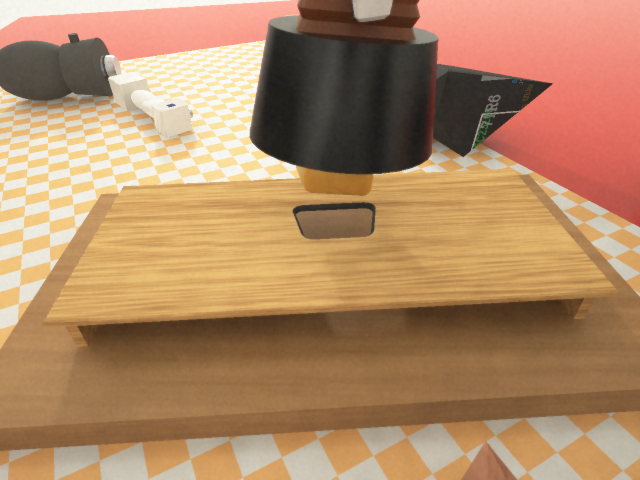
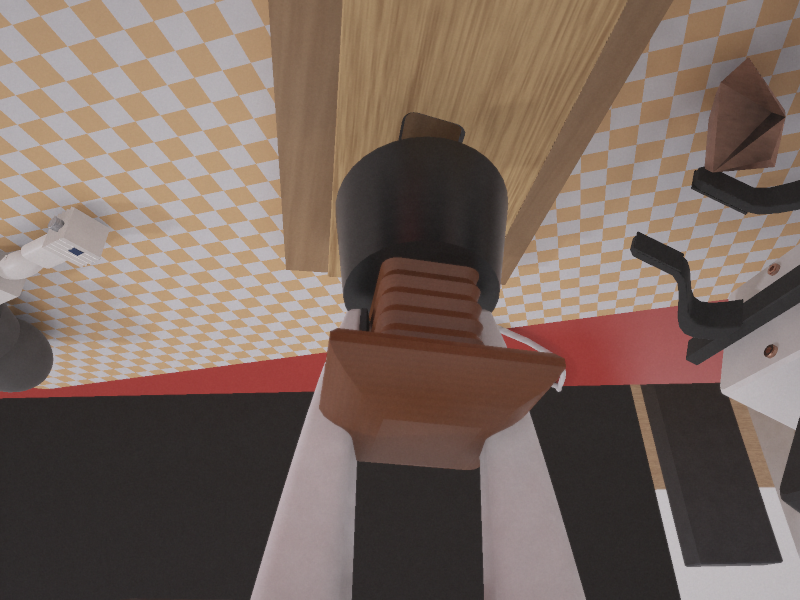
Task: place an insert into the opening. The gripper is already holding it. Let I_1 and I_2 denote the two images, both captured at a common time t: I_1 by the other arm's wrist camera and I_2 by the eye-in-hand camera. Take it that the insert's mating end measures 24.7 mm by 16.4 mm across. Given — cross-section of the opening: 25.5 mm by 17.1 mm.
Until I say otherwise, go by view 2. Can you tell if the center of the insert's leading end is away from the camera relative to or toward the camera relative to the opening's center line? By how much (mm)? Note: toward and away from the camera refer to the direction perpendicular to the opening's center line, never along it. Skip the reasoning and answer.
Toward, 0.7 mm
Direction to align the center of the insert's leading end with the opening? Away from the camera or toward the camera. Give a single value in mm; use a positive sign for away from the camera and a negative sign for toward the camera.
+0.7
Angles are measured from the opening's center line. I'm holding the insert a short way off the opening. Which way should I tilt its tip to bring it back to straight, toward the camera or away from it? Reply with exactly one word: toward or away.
toward
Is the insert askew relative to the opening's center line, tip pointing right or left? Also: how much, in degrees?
Right, 1°
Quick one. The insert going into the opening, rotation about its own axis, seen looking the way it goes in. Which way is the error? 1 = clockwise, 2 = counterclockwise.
1
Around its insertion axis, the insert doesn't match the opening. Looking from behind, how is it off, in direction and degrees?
Clockwise by 2°
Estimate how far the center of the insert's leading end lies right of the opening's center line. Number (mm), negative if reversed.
-2.6
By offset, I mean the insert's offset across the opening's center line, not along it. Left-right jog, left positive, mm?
-2.6 mm
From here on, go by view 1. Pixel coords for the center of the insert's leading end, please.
(335, 181)
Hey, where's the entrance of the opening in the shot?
(335, 220)
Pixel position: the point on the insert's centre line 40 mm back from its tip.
(352, 39)
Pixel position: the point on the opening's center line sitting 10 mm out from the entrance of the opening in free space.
(336, 193)
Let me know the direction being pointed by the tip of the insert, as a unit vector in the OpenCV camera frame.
[-0.08, 0.82, 0.57]
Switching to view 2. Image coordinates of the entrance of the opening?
(428, 150)
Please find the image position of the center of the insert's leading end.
(420, 180)
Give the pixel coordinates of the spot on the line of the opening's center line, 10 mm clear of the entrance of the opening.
(429, 175)
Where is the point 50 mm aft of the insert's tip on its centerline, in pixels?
(420, 324)
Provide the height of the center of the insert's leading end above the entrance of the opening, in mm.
12.3 mm
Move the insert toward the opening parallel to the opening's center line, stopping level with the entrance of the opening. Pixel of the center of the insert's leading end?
(419, 149)
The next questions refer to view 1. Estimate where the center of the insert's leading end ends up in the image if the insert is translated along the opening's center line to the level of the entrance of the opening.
(335, 215)
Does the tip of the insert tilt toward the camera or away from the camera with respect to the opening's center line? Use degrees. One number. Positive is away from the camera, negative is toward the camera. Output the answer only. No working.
-3
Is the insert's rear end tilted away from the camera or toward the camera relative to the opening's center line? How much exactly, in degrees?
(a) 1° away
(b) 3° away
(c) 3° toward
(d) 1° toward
b
